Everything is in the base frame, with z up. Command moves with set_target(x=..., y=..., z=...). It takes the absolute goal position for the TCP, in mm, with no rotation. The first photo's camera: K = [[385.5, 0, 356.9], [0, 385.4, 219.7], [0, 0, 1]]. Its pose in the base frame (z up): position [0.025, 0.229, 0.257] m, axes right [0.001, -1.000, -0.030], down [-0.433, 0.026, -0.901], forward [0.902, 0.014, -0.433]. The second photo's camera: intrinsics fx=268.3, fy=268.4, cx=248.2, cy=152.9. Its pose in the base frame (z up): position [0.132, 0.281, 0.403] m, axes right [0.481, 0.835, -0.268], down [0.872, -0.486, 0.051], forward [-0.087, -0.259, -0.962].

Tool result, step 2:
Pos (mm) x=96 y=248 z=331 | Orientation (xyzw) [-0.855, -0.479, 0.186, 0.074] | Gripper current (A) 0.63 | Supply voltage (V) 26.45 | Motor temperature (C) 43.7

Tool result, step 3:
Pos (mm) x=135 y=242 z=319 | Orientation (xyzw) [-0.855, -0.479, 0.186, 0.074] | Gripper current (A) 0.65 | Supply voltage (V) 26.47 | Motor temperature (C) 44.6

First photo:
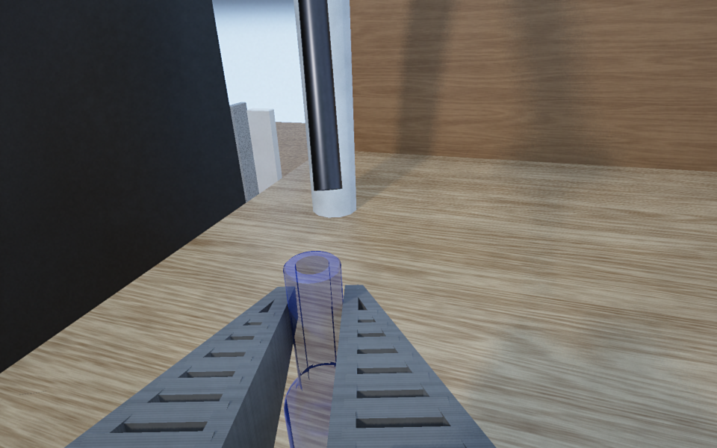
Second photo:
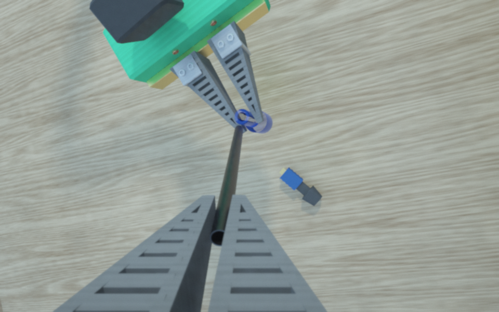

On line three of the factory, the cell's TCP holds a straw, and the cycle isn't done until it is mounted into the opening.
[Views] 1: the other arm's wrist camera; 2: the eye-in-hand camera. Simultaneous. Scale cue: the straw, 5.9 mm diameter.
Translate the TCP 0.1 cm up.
set_target(x=135, y=242, z=320)
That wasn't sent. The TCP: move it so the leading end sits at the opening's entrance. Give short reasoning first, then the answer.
Now at x=135 y=242 z=319
Move by x=-9 y=3 z=-12
x: 135 - 9 = 126
y: 242 + 3 = 245
z: 319 - 12 = 307
Answer: set_target(x=126, y=245, z=307)
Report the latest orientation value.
[-0.855, -0.479, 0.186, 0.074]
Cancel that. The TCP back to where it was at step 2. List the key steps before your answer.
Now at x=135 y=242 z=319
Move by x=-39 y=6 z=12
x: 135 - 39 = 96
y: 242 + 6 = 248
z: 319 + 12 = 331
Answer: set_target(x=96, y=248, z=331)
